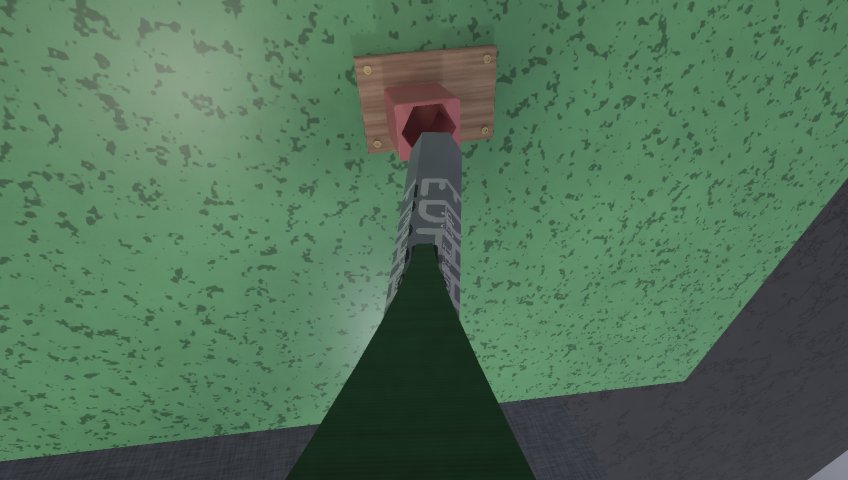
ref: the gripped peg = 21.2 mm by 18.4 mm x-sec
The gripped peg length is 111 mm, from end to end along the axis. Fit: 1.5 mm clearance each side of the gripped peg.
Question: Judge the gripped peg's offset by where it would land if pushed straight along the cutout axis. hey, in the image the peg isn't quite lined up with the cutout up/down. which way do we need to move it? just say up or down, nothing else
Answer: up

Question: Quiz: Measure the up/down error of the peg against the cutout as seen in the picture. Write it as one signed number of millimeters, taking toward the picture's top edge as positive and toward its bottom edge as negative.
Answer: -5 mm

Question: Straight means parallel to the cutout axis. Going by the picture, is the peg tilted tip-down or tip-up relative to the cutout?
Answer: tip-up

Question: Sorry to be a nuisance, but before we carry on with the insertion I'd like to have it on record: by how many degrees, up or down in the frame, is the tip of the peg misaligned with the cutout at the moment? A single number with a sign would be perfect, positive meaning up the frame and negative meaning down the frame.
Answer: +17°

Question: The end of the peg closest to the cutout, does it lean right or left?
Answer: It leans right.

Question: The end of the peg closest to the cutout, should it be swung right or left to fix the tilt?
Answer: It should be swung left.
